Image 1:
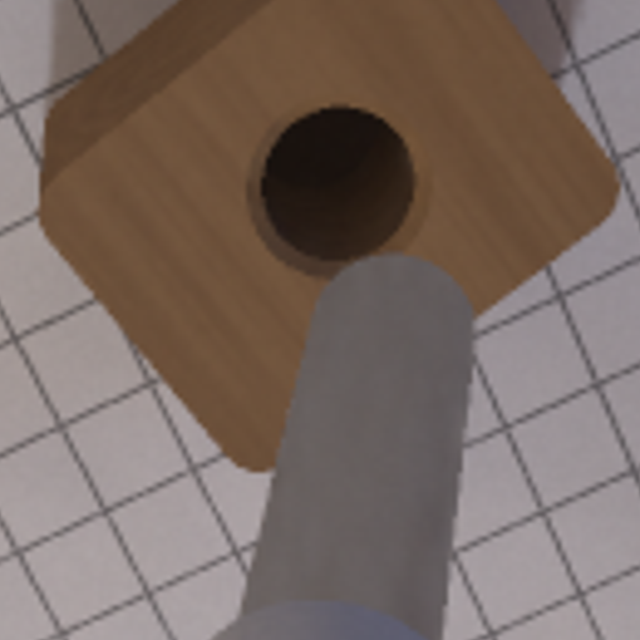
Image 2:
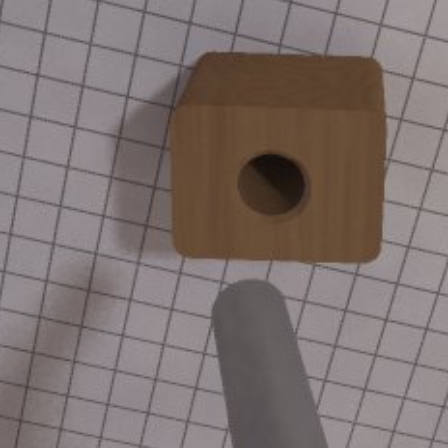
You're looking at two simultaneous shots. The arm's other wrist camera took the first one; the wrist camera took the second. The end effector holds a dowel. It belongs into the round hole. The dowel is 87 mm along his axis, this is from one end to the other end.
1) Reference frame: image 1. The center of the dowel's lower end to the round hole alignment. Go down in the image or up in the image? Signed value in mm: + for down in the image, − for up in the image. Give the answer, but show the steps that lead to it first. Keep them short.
Tip at [394, 323], round hole at [339, 188]
Gap along the axis ≈ 43.6 mm
Pushed straight in, it lands at [339, 186]
Its miss has a component of 2.0 px up in the image
Scale that way ≈ 12.0 px/mm
Offset = 2.0 / 12.0 = 0.2 mm
Answer: +0.2
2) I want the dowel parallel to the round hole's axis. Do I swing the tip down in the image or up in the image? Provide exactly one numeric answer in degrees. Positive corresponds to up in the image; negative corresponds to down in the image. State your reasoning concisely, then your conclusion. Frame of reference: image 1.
Tip at [394, 323]
30 mm back along its center line: [359, 519]
If it were straight, that would be at [449, 458]
The difference has a component of 64.5 px down in the image
At about 16.21 px/mm, that's 64.5 / 16.21 = 4.0 mm
Its tail end leans asin(4.0 / 30) = 8° that way, so its tip points up in the image
Answer: -8
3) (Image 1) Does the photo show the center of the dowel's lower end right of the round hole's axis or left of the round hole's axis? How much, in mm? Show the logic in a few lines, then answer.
Tip at [394, 323], round hole at [339, 188]
Gap along the axis ≈ 43.6 mm
Pushed straight in, it lands at [339, 186]
Its miss has a component of 0.4 px left
Scale that way ≈ 11.95 px/mm
Offset = 0.4 / 11.95 = 0.0 mm
Answer: 0.0 mm
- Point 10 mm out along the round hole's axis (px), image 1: [350, 215]
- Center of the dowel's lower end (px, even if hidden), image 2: [247, 306]
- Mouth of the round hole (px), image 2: [270, 187]
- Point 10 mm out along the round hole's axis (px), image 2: [266, 210]
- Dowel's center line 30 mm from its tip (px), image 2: [275, 429]
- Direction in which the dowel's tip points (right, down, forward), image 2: [-0.21, -0.32, 0.92]
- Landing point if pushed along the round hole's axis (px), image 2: [270, 188]
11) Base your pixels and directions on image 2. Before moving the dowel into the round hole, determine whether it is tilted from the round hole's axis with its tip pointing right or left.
Left
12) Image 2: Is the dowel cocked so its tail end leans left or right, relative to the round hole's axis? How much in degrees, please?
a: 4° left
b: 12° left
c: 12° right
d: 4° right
c
